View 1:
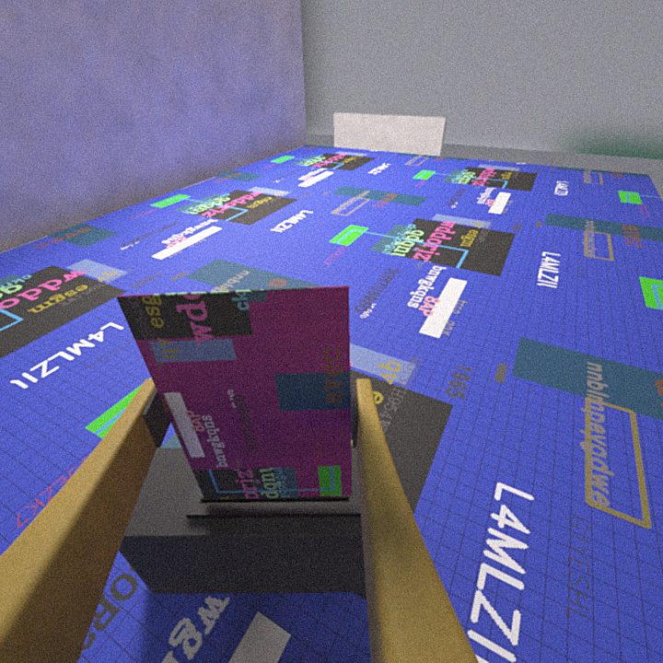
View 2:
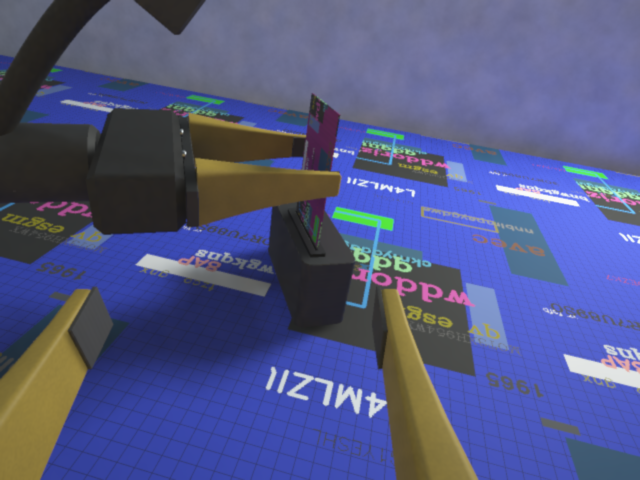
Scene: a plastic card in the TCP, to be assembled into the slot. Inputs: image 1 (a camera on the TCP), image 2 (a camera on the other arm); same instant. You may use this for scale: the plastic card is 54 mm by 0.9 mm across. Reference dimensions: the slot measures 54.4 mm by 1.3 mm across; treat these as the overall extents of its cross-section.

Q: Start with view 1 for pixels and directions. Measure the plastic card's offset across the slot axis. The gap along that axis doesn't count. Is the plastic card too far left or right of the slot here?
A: right
